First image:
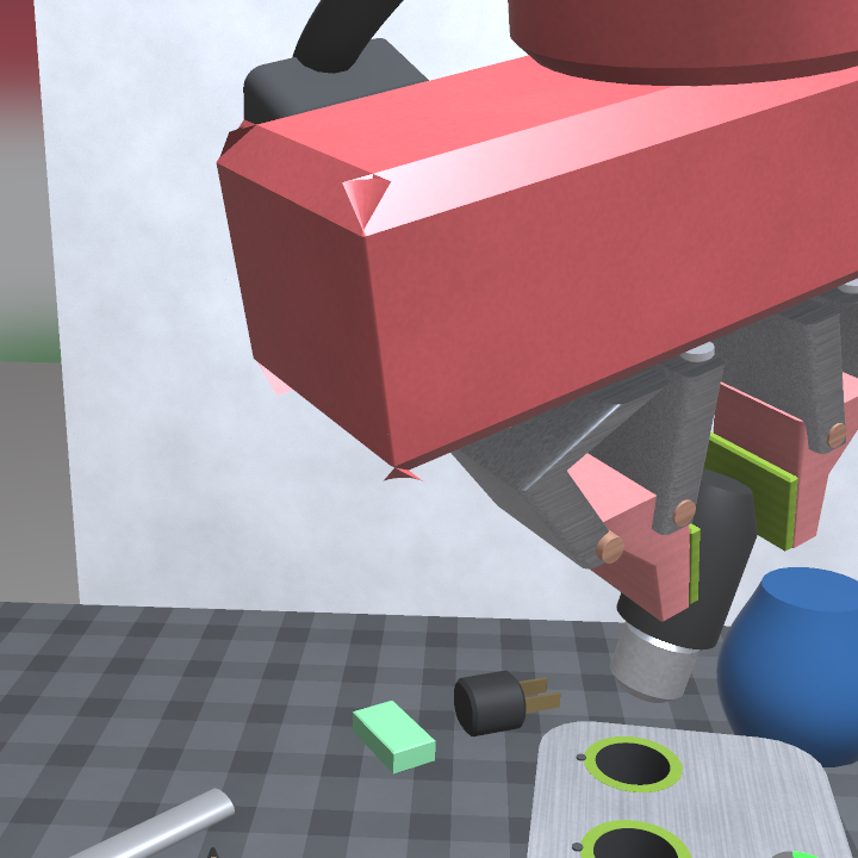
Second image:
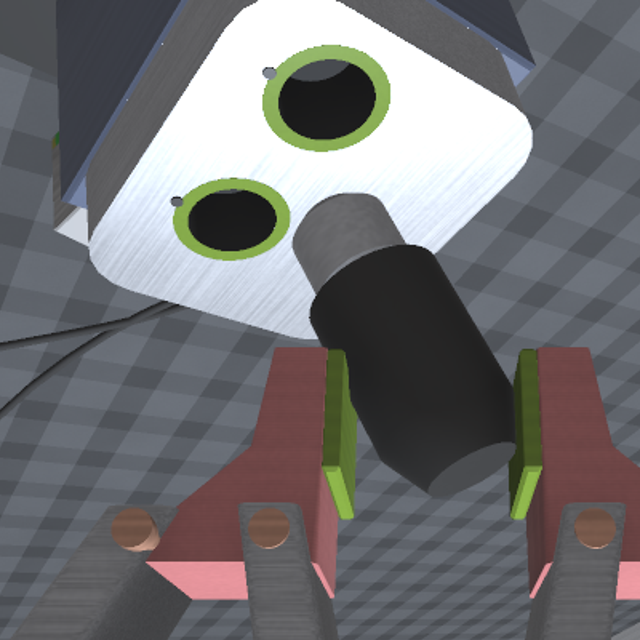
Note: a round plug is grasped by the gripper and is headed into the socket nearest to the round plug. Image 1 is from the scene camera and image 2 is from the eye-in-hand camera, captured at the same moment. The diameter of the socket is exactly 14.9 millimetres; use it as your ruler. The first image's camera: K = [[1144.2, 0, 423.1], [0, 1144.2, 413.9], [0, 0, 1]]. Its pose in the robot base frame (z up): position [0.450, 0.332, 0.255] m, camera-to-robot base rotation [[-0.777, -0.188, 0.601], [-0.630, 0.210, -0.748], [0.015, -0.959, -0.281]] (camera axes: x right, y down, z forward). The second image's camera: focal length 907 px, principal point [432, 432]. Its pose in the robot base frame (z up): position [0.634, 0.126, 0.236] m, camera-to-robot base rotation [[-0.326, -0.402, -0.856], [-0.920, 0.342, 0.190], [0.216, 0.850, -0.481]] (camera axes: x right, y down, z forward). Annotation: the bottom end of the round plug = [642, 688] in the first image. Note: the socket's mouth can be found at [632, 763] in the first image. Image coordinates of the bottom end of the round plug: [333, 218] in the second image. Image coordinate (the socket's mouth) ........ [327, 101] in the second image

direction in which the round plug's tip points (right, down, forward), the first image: [-0.27, 0.93, 0.23]
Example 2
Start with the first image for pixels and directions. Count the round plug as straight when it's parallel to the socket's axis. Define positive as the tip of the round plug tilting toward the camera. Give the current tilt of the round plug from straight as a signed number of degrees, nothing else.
6
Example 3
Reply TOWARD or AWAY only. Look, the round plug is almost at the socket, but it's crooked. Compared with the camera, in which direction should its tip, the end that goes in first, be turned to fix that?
AWAY
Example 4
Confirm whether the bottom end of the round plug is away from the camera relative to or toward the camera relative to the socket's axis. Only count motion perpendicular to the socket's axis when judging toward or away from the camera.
toward
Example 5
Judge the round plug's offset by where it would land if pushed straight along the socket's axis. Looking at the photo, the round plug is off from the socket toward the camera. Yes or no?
Yes
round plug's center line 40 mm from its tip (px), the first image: [712, 497]
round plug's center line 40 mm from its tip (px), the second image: [460, 448]
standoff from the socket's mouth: 19.6 mm
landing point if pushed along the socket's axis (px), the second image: [312, 125]
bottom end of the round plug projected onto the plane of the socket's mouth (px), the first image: [635, 777]
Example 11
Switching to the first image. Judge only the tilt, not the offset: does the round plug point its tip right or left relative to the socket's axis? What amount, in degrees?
left, 14°
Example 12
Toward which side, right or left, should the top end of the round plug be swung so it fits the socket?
left
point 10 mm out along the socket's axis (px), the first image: [635, 719]
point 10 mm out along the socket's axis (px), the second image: [338, 147]
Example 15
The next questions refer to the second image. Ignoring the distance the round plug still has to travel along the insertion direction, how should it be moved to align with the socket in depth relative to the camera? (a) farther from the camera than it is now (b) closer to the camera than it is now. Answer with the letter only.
b
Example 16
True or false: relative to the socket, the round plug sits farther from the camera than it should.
True
